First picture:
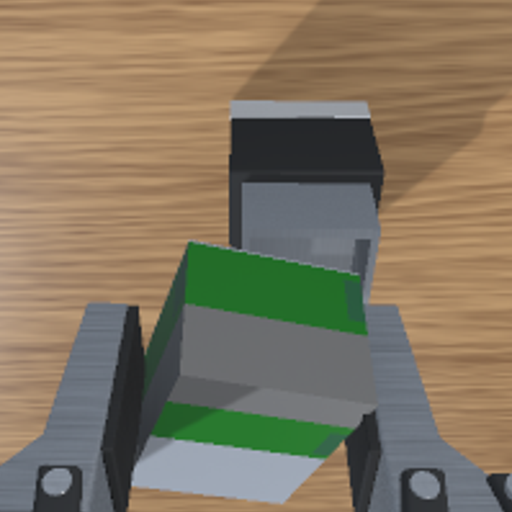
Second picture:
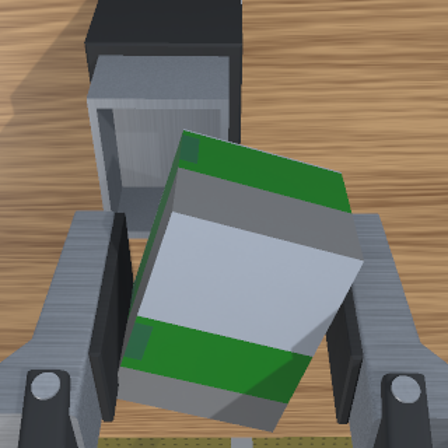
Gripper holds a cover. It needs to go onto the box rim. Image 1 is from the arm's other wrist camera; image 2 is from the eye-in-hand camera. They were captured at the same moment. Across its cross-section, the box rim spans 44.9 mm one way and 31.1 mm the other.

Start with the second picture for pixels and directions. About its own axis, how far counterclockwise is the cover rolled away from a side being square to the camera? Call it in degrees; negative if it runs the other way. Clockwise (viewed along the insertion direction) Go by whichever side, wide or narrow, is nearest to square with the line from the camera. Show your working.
Across its leading end, its midline runs from [154, 218] to [301, 256]
Square to the camera, that would run from [152, 236] to [306, 238]
So it's rolled about 17° clockwise
=> -17
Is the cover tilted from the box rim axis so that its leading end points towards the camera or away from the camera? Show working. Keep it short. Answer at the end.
If it were straight, the cover would be seen about 48° from end-on
It's seen about 39° from end-on
Its back end leans 48 - 39 = 9° towards the camera, so its leading end points away from the camera
=> away
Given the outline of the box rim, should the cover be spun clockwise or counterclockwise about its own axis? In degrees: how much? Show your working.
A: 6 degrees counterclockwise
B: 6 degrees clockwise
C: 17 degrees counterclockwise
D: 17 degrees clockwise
Across its leading end, its midline runs from [154, 218] to [301, 256]
Matched to the box rim, that would run from [152, 236] to [306, 238]
So it's rolled about 17° clockwise
=> C
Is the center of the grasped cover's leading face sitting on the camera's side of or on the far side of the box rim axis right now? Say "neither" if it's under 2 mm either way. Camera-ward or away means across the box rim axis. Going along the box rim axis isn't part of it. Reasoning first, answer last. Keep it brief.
The second picture: leading end at [229, 237], box rim at [163, 175]
The first picture: leading end at [239, 322], box rim at [305, 300]
Let g be the gap along the axis, d the offset away from the second picture's camera, and s the offset to the right in the second picture
s ≈ 16.3 mm
In the second picture it looks 12.5 mm out along the axis: 0.68 g + 0.73 d - 0.05 s = 12.5
In the first picture it looks 3.7 mm out along the axis: 0.71 g - 0.69 d - 0.13 s = 3.7
Solving: g = 13.6 mm, d = 5.6 mm
=> far side
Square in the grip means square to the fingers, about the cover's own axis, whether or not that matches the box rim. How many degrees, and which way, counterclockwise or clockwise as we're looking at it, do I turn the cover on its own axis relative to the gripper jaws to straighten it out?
17 degrees counterclockwise
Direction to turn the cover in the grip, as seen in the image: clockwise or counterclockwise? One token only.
counterclockwise
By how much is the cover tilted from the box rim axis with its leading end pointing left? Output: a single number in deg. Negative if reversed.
-1
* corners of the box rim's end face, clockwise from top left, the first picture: [241, 228], [381, 229], [358, 361], [240, 360]
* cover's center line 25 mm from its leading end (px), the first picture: [239, 429]
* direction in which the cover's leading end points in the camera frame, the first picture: [0.00, -0.74, 0.67]
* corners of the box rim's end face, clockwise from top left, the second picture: [86, 98], [228, 99], [227, 239], [107, 238]
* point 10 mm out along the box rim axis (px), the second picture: [159, 204]
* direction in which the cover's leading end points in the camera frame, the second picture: [0.01, -0.49, 0.87]
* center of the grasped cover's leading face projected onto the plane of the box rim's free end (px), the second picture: [229, 195]
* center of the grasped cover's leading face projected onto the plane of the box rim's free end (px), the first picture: [240, 279]
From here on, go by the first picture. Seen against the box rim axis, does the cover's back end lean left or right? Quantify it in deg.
0 degrees
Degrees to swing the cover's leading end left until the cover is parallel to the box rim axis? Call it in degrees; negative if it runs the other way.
0
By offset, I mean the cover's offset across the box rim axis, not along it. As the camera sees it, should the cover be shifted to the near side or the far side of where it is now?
the far side
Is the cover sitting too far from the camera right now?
No
